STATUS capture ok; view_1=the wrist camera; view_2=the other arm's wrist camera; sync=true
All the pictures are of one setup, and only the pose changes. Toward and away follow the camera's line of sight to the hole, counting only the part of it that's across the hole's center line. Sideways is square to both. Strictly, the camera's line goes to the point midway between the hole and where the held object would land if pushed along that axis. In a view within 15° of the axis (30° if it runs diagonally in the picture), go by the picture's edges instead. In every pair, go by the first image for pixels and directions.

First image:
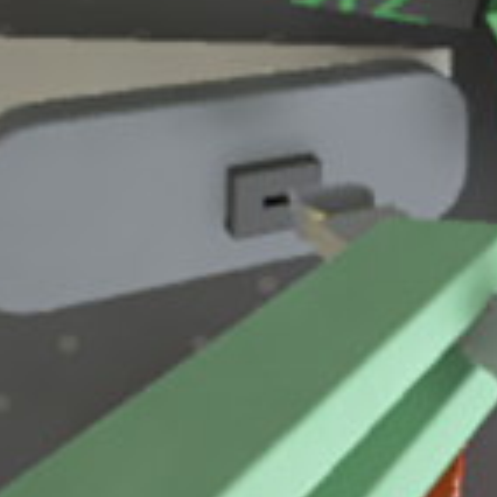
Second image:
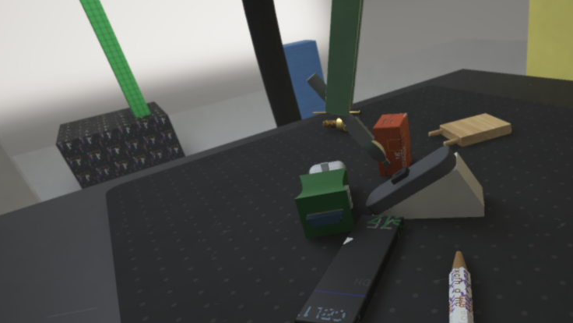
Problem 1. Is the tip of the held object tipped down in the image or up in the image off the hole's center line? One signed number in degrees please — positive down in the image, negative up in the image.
+6
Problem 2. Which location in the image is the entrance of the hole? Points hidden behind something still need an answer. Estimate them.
[278, 200]
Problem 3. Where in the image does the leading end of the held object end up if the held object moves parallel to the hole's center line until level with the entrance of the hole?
[278, 163]

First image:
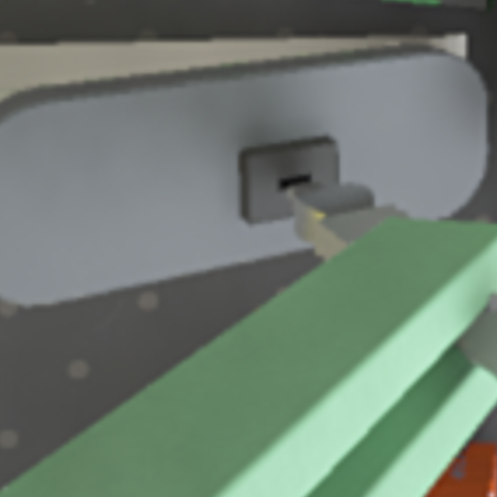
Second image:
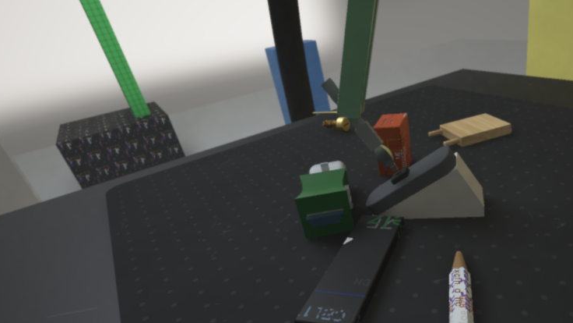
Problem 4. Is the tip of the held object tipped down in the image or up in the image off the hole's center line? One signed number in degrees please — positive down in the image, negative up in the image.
0
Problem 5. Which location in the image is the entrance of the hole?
[294, 182]
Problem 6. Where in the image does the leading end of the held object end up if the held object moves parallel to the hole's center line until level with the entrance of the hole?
[294, 182]

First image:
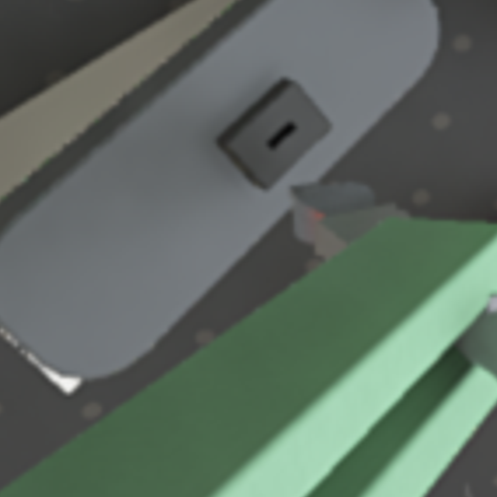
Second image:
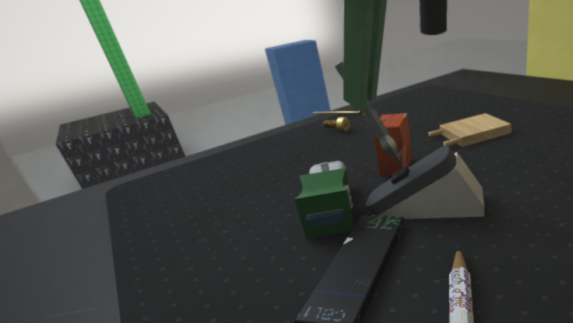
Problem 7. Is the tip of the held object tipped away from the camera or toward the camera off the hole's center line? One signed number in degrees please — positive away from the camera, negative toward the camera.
+5
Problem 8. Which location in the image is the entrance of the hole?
[281, 135]
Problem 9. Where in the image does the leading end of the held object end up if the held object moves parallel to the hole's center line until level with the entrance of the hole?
[280, 179]

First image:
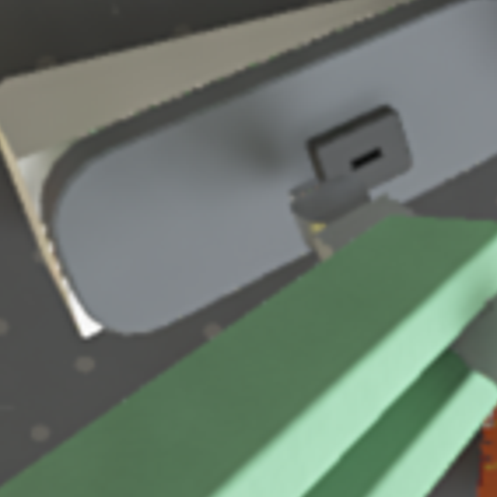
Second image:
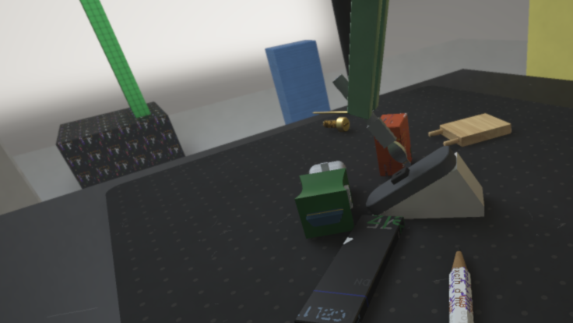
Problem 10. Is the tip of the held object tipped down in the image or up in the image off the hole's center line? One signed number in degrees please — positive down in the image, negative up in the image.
+4
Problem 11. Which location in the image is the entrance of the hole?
[366, 158]
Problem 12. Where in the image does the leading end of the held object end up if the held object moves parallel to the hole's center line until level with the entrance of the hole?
[300, 186]

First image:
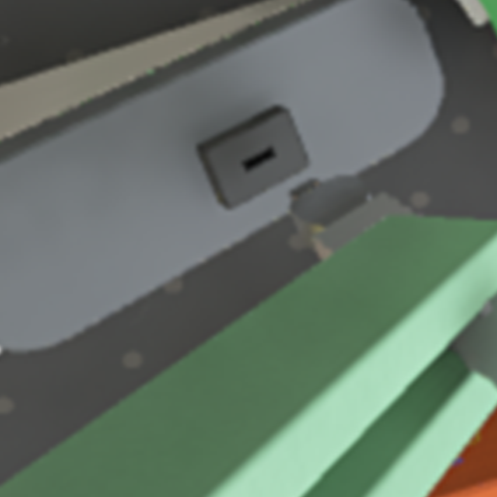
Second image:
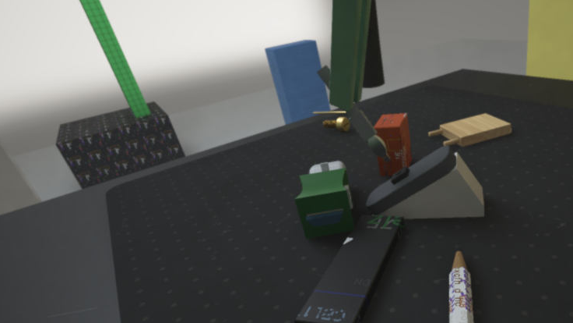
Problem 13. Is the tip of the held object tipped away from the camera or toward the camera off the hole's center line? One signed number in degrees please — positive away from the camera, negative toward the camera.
+2
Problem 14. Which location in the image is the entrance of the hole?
[259, 159]
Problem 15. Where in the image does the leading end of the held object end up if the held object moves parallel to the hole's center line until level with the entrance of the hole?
[275, 172]

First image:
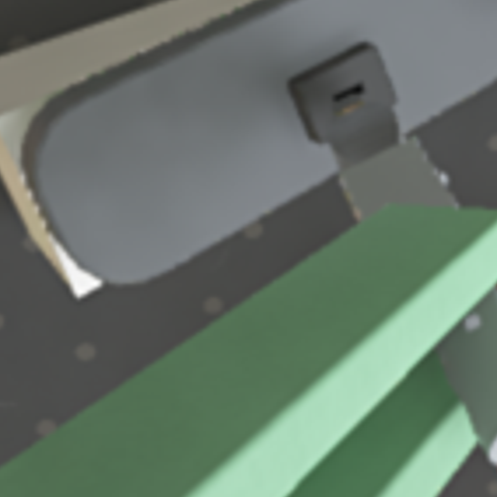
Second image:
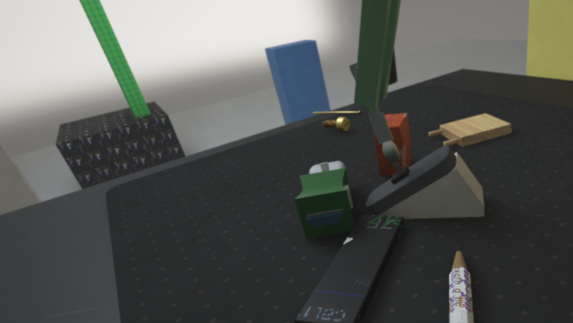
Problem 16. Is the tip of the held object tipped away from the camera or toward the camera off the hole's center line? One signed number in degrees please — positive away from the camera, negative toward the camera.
+2
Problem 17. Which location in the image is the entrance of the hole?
[349, 94]
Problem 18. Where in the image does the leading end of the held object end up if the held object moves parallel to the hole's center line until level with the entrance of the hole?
[337, 98]
